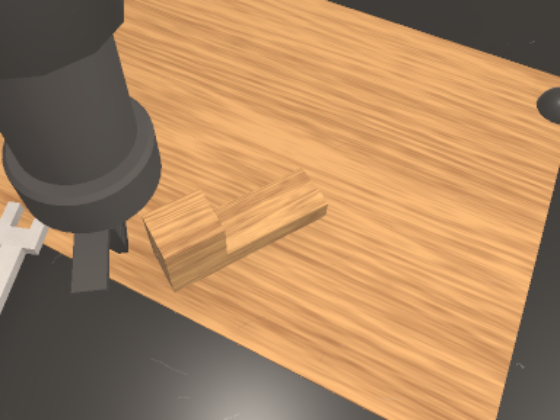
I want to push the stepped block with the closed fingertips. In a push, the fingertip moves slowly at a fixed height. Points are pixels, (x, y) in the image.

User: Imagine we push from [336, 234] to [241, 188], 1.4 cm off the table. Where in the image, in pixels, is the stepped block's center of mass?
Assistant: [220, 230]

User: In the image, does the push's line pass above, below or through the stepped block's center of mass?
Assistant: Above it

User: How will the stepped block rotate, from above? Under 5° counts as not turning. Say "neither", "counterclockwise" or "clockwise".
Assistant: counterclockwise
